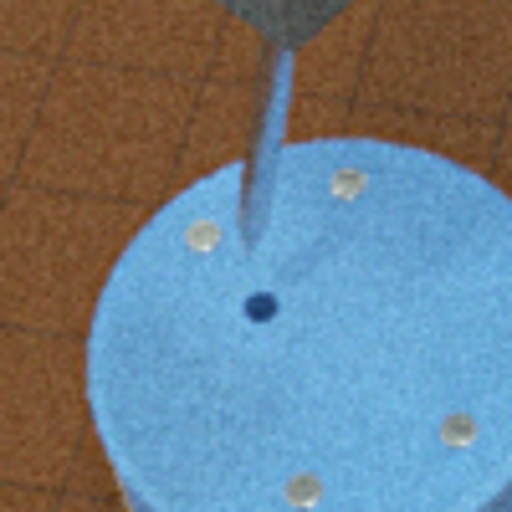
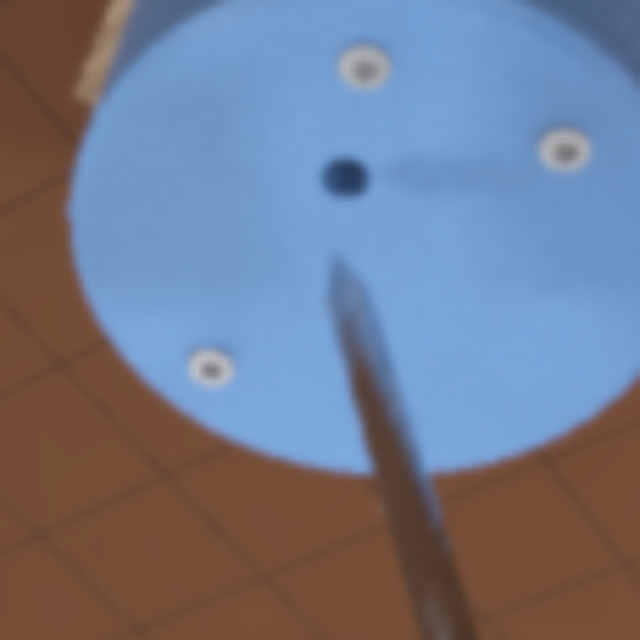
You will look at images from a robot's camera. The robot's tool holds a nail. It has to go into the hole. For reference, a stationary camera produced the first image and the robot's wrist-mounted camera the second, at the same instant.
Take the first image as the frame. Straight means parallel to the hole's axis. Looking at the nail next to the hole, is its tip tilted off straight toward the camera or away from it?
Its tip is tilted off toward the camera.
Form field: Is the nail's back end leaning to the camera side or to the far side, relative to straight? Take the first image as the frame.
The back end leans 6° to the far side.
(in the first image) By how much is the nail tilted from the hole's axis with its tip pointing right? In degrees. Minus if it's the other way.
-14
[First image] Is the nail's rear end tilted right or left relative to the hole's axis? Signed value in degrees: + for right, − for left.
+14
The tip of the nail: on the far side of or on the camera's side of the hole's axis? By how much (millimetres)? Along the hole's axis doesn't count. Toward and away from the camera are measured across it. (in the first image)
0.1 mm to the far side
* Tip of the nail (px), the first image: [248, 255]
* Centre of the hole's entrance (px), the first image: [261, 306]
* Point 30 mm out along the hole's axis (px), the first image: [222, 158]
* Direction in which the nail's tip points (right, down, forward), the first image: [-0.19, 0.70, 0.69]
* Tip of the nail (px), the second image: [335, 255]
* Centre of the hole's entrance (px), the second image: [345, 178]
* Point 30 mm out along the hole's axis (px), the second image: [312, 419]
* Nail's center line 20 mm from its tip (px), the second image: [387, 430]
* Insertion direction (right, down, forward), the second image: [-0.03, -0.75, 0.66]
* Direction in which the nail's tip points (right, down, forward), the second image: [-0.29, -0.76, 0.58]
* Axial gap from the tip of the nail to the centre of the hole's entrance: 10.8 mm
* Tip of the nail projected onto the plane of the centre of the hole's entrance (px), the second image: [346, 177]
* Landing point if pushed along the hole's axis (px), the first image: [261, 305]
